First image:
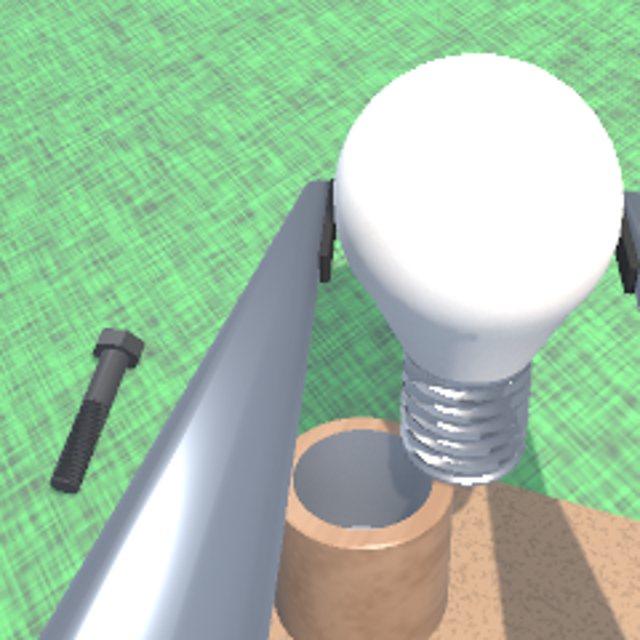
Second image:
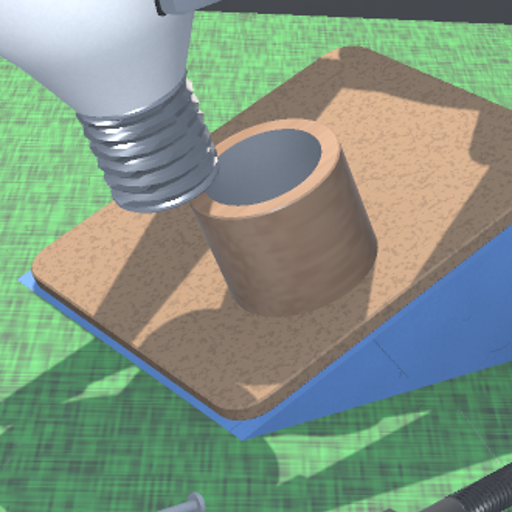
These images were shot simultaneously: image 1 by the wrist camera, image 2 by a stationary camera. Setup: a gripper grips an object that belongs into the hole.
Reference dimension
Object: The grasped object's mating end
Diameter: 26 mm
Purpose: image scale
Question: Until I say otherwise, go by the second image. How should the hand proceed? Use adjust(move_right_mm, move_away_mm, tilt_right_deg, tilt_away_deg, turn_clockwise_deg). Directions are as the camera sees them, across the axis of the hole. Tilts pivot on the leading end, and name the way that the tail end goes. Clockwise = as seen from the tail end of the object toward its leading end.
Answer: adjust(20.6, -8.4, -2, -2, 0)
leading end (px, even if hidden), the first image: [462, 442]
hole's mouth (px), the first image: [363, 476]
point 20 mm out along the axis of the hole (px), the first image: [364, 391]
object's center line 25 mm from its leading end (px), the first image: [468, 342]
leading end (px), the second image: [167, 181]
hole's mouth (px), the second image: [262, 166]
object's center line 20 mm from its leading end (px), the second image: [137, 106]
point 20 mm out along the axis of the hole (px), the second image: [231, 92]
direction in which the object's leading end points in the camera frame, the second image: [0.22, 0.75, 0.62]
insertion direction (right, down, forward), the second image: [0.25, 0.72, 0.65]
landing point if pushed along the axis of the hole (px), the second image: [169, 184]
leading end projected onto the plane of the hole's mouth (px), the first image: [462, 445]
